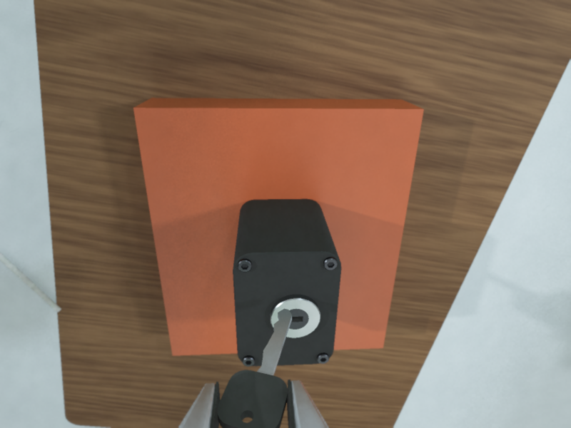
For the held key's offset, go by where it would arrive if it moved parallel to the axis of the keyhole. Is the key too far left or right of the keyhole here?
left
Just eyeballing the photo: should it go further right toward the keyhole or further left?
It should go further right.
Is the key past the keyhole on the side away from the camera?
No
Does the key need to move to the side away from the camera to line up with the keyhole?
Yes
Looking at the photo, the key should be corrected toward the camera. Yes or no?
No
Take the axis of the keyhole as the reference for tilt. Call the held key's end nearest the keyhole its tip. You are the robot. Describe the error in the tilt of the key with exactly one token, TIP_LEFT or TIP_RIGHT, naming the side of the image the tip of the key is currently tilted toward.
TIP_RIGHT
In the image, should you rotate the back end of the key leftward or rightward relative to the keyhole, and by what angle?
Rightward, 17.8°
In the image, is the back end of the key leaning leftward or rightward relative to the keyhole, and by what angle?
Leftward, 17.8°
